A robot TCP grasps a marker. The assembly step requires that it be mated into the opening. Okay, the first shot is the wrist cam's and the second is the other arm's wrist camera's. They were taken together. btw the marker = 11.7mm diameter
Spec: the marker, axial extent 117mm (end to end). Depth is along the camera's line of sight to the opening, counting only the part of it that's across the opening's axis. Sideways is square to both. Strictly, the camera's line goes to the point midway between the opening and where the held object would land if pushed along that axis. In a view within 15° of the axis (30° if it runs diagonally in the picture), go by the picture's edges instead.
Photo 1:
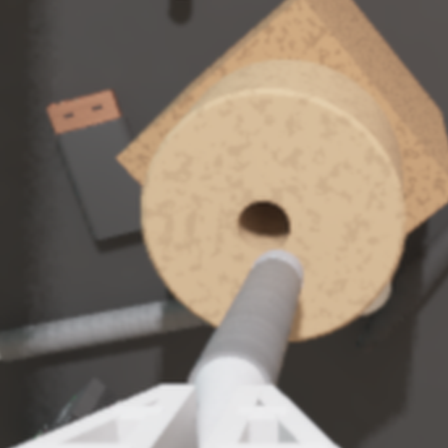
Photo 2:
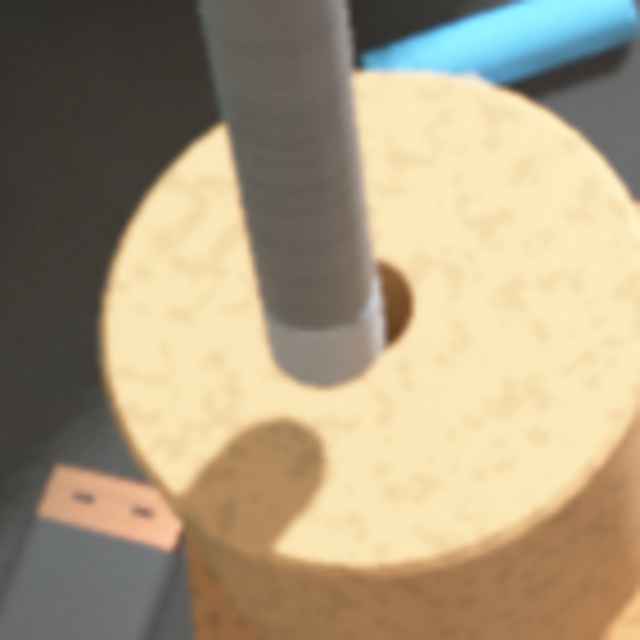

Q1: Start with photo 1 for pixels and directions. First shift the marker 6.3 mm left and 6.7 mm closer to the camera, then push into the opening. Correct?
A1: Not yet. Tilt the marker's rear end 9.2 degrees farther from the camera, pivoting on its leading end. Then make that move, and push it straight in.
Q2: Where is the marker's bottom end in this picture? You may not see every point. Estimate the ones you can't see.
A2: [278, 275]
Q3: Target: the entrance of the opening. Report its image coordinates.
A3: [264, 226]
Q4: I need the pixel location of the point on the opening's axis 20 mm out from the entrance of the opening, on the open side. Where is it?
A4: [254, 253]
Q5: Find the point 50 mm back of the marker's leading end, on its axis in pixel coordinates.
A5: [257, 326]
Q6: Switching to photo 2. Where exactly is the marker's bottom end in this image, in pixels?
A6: [326, 345]
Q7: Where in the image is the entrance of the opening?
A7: [358, 307]
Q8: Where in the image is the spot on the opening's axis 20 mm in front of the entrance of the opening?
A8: [321, 217]
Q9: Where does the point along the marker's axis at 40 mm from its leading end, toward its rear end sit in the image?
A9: [287, 97]
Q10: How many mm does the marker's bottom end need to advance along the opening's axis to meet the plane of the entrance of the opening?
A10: 9.9 mm
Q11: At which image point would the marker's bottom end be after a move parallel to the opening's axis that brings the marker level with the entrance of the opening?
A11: [344, 386]
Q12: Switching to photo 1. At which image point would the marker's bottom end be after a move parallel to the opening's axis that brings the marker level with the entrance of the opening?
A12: [282, 261]
